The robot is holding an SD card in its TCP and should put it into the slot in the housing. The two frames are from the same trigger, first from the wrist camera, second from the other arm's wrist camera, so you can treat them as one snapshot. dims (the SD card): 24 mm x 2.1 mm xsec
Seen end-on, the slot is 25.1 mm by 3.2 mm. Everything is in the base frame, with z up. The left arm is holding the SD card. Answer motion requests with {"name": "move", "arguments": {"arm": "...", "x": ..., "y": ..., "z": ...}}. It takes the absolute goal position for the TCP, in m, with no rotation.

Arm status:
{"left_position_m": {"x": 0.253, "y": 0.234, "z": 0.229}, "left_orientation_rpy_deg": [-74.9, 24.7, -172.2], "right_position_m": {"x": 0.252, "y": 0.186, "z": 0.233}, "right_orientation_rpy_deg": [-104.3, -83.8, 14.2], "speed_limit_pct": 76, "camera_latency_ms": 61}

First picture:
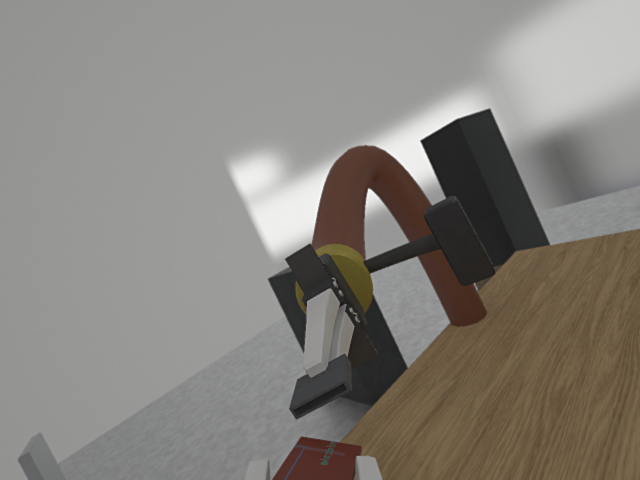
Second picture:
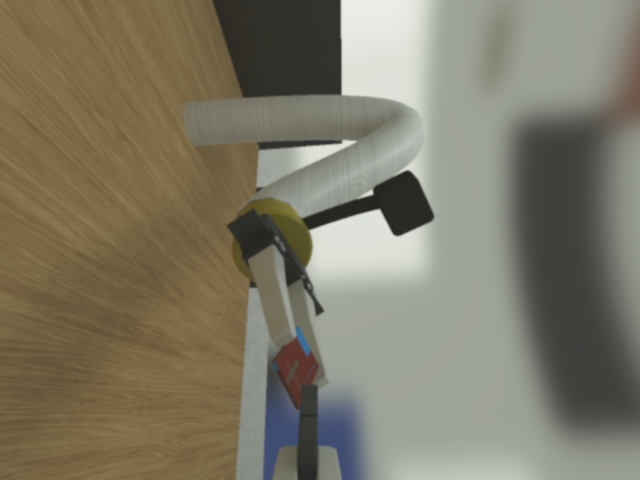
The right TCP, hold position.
{"name": "move", "arguments": {"arm": "right", "x": 0.252, "y": 0.186, "z": 0.233}}
